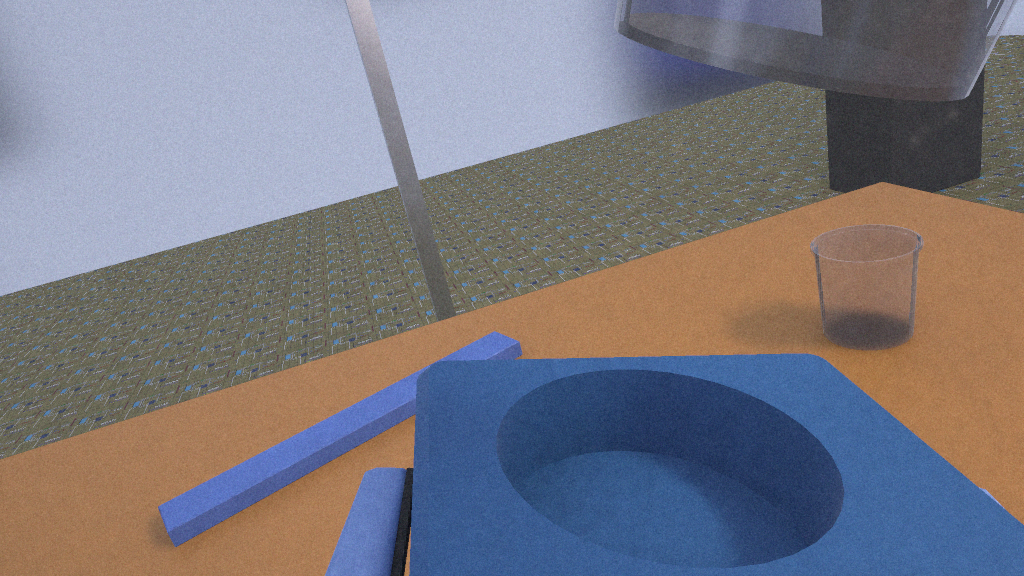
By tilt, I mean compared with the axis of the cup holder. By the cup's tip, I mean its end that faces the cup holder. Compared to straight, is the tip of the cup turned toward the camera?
No

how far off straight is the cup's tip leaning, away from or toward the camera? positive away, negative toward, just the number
+6°

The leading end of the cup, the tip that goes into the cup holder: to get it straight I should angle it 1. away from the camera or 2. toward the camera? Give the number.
2

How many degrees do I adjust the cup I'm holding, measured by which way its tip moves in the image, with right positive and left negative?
8°

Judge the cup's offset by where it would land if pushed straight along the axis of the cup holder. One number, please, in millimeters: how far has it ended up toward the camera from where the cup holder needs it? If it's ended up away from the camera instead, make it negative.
+6.3 mm

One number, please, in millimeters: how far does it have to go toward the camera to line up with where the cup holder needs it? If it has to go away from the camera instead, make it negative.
-6.3 mm

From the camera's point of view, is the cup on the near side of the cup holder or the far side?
The near side.

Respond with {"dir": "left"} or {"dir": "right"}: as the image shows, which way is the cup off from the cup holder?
{"dir": "right"}

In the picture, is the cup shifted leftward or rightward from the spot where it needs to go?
It's shifted rightward.
